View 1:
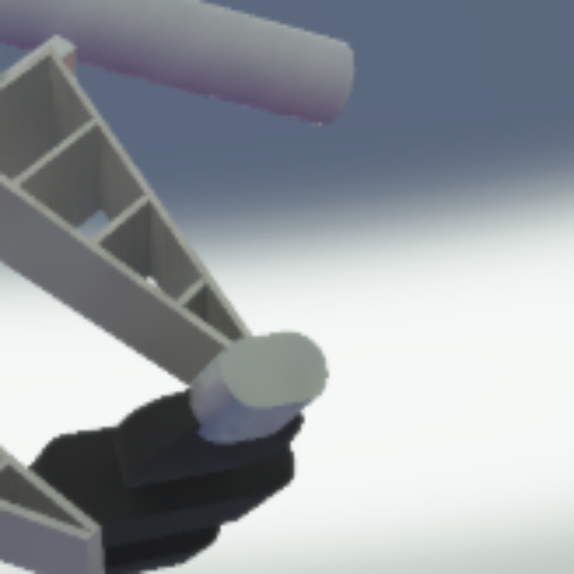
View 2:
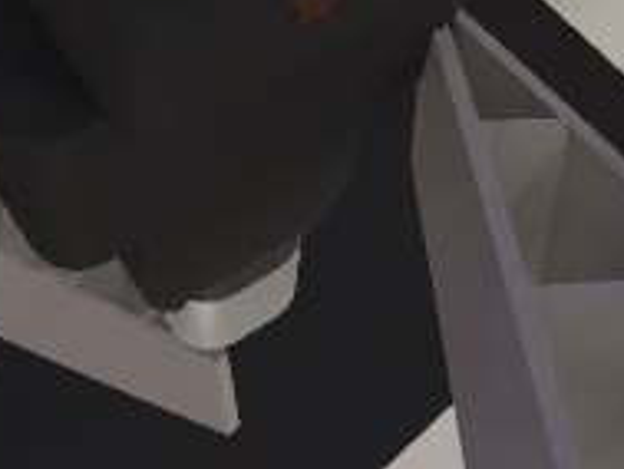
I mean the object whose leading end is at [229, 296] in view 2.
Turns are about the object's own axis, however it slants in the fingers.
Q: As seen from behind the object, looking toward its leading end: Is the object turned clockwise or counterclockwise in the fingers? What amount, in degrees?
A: Counterclockwise, 32°
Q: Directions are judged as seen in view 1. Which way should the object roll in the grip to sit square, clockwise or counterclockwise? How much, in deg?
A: Counterclockwise, 32°
